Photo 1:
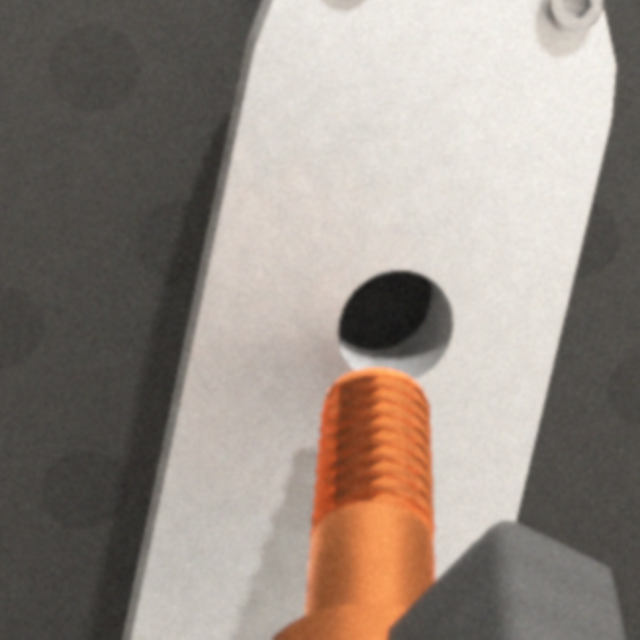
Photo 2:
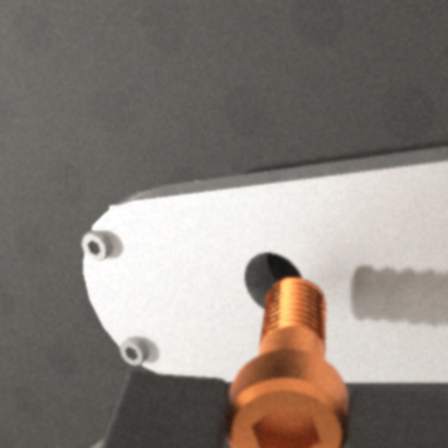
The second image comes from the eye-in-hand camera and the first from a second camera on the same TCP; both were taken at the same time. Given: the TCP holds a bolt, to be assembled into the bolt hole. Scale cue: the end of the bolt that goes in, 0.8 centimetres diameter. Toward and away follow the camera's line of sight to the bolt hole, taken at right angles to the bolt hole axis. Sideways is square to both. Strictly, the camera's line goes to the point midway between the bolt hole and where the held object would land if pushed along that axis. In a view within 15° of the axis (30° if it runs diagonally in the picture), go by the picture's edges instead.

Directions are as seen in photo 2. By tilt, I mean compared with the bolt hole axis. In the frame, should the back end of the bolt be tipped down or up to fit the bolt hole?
up

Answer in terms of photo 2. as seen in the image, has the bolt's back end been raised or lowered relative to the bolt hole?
it's been lowered.

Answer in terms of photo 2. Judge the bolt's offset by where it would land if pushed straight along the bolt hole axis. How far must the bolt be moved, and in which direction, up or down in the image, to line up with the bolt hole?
3.8 mm up

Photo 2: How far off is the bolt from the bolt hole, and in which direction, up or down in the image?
3.8 mm down

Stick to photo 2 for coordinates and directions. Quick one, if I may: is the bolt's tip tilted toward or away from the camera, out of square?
Away

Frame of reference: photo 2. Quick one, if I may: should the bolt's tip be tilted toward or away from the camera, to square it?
Toward

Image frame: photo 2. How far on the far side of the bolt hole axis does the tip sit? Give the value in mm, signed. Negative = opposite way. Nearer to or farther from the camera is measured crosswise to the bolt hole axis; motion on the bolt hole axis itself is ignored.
-3.2

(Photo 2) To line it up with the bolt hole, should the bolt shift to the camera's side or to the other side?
the other side

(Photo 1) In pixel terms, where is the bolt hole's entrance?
(396, 327)

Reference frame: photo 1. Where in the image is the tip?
(376, 406)

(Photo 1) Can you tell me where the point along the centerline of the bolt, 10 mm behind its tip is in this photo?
(373, 519)

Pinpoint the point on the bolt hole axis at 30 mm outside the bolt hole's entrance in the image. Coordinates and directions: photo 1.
(528, 545)

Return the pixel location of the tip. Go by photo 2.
(295, 304)

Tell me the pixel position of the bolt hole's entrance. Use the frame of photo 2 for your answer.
(274, 283)

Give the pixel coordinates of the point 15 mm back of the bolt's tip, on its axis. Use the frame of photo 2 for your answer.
(291, 369)

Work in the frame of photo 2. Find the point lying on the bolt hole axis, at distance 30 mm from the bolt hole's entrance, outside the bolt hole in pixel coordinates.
(147, 399)

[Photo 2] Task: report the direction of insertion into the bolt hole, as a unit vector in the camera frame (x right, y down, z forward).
[0.43, -0.47, 0.77]

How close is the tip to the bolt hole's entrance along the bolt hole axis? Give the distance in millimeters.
3.9 mm

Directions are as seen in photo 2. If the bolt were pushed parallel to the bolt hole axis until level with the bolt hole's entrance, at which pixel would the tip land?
(308, 291)

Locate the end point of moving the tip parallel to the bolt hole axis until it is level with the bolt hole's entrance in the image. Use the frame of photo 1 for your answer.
(366, 384)
